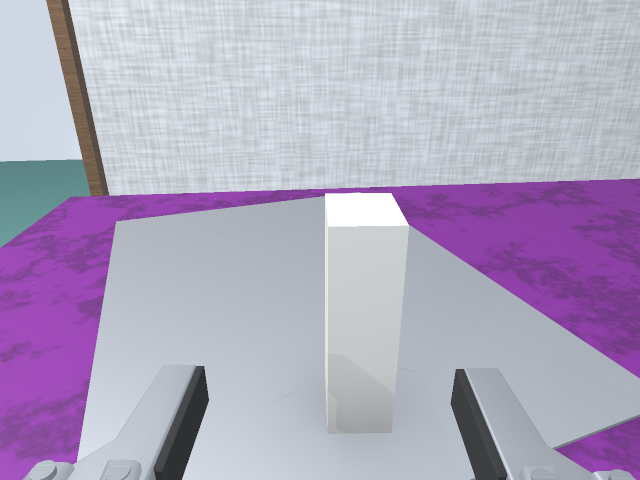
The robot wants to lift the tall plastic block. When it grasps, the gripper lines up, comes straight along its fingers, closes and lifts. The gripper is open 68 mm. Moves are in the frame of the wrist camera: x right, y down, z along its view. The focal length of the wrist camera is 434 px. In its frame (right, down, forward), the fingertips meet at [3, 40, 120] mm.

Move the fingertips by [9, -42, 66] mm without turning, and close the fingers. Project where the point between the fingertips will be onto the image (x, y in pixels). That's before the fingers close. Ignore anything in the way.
[347, 236]

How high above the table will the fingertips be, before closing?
89 mm

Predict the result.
It's held firmly, and lifts cleanly.

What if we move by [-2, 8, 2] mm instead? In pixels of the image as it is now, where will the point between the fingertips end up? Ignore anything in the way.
[321, 411]

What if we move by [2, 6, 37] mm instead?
[333, 366]

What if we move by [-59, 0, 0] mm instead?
[116, 384]

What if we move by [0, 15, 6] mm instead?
[328, 427]
